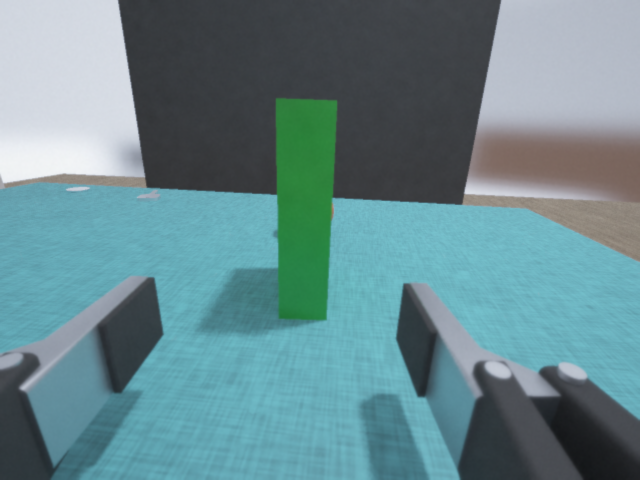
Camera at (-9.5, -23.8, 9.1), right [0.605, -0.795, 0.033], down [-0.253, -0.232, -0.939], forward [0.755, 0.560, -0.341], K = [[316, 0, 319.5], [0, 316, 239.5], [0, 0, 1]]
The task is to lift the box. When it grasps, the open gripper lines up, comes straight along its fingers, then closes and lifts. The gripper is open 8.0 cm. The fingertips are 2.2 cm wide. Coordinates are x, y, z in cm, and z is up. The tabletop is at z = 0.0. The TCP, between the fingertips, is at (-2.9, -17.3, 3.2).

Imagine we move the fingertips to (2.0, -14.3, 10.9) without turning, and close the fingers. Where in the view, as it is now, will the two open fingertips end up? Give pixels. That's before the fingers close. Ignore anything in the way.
(212, 76) and (401, 83)

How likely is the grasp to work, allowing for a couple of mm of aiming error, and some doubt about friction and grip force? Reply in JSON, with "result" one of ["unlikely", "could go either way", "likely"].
{"result": "could go either way"}

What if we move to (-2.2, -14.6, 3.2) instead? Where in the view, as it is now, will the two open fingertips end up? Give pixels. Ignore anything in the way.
(141, 275) and (342, 280)

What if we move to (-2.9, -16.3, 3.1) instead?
(146, 299) and (372, 303)

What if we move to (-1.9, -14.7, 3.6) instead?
(148, 265) and (348, 270)

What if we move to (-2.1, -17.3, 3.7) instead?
(179, 284) and (409, 289)

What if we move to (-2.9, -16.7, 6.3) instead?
(136, 213) and (393, 220)

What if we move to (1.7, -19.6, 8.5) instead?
(304, 141) and (531, 149)

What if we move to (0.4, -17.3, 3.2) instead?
(239, 273) and (431, 278)
